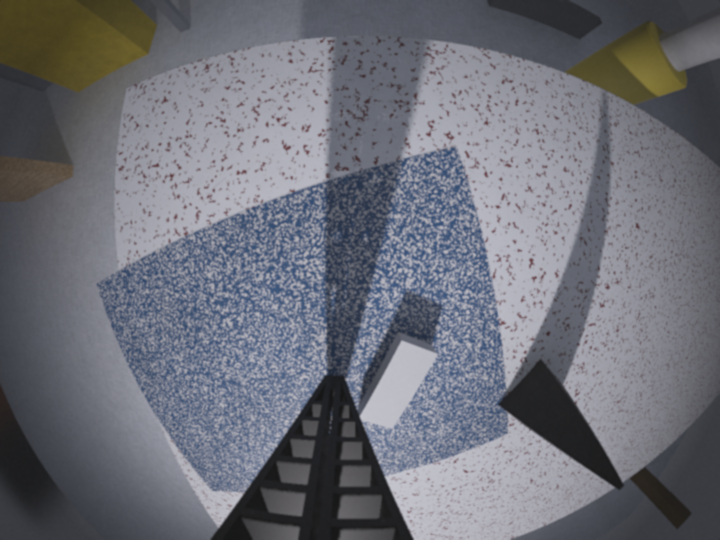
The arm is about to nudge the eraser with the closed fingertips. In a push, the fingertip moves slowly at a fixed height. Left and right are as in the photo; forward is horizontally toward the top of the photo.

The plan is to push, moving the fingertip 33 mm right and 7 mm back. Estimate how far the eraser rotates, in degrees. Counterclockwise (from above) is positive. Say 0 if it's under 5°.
31
